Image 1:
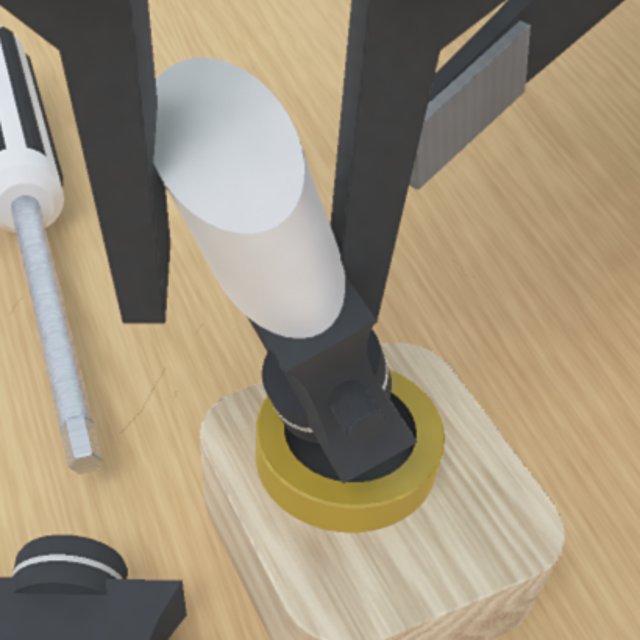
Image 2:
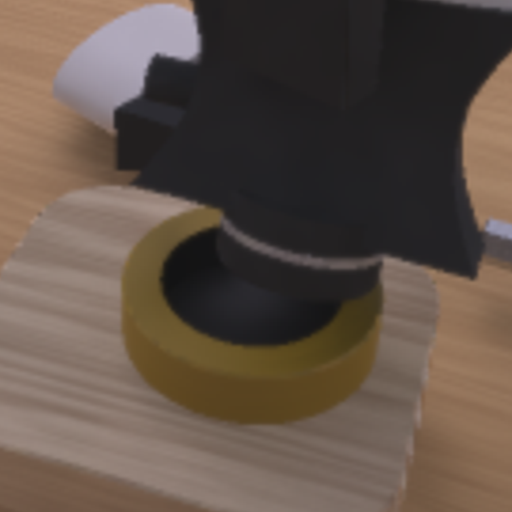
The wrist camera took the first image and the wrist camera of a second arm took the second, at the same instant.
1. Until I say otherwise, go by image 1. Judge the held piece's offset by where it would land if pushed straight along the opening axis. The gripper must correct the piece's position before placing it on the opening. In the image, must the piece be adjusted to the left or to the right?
To the right
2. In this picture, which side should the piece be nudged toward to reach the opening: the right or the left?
It should be nudged toward the right.
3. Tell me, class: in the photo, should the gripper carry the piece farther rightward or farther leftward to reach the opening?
It should carry it farther rightward.
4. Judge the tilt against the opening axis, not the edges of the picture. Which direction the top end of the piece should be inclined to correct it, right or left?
It should be inclined to the right.
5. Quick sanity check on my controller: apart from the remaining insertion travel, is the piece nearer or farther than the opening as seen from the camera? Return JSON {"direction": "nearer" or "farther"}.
{"direction": "farther"}
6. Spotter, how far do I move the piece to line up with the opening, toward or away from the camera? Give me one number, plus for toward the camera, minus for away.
+4.2 mm
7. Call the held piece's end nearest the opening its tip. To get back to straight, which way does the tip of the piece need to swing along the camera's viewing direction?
Toward the camera
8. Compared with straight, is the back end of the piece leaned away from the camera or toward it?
Toward the camera
